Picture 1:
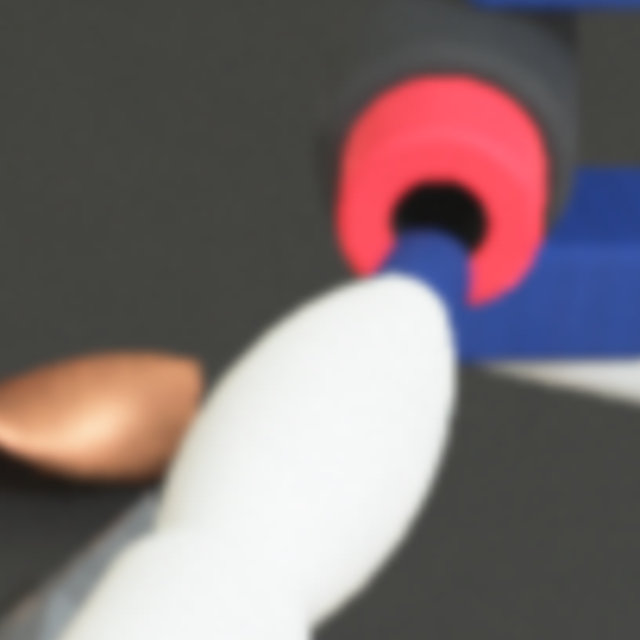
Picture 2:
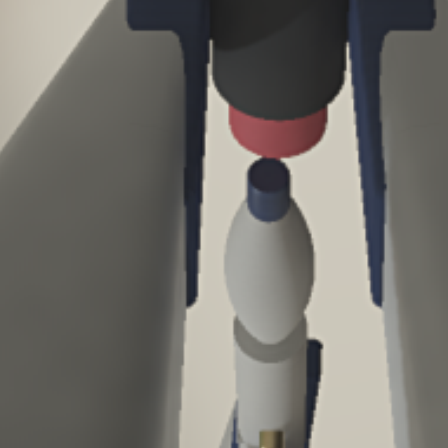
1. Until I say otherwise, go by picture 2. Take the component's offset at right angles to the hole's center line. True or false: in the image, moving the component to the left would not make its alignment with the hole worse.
False

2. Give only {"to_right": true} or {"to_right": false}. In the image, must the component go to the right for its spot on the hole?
{"to_right": true}

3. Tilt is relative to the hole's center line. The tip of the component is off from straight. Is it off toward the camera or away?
toward
